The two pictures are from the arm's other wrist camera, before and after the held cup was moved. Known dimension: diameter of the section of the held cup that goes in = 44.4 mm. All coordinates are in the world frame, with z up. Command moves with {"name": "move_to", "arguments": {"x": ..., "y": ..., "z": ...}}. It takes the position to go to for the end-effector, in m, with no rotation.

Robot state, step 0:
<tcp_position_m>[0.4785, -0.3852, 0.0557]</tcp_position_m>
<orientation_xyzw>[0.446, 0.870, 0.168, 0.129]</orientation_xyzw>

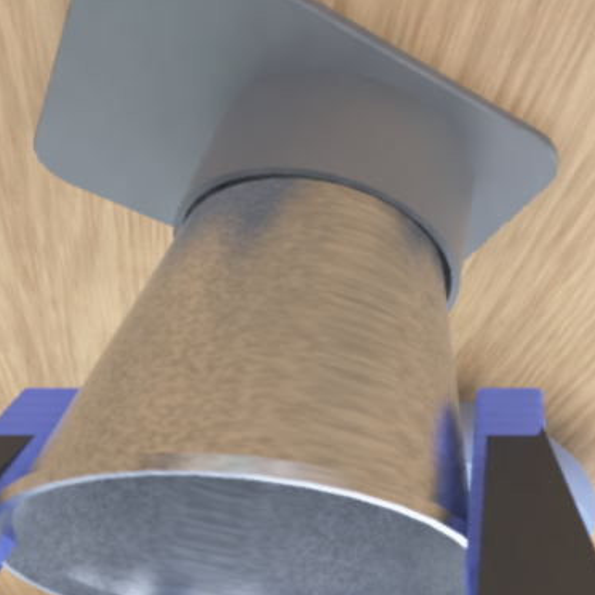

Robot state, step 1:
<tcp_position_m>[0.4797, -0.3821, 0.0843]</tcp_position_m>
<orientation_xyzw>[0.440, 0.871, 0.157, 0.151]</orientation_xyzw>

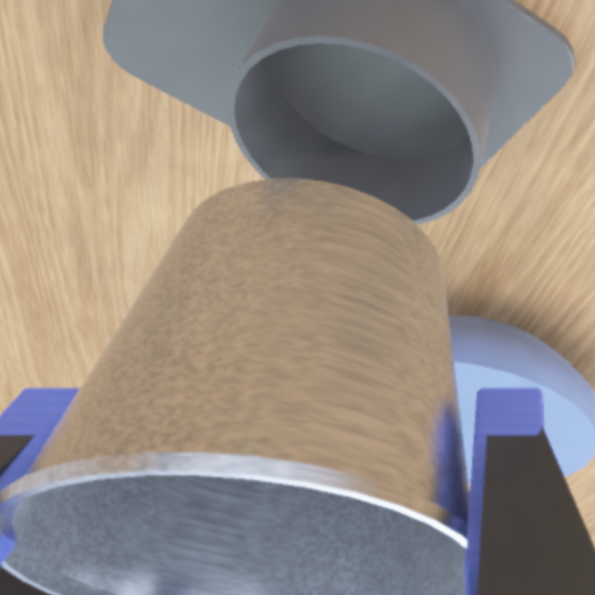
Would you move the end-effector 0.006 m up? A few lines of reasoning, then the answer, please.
Now at [0.4797, -0.3821, 0.0843]
Move by [0.0000, 0.0000, 0.0060]
x: 0.4797 + 0.0000 = 0.4797
y: -0.3821 + 0.0000 = -0.3821
z: 0.0843 + 0.0060 = 0.0903
=> {"name": "move_to", "arguments": {"x": 0.4797, "y": -0.3821, "z": 0.0903}}

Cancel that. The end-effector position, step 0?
[0.4785, -0.3852, 0.0557]

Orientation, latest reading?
[0.440, 0.871, 0.157, 0.151]
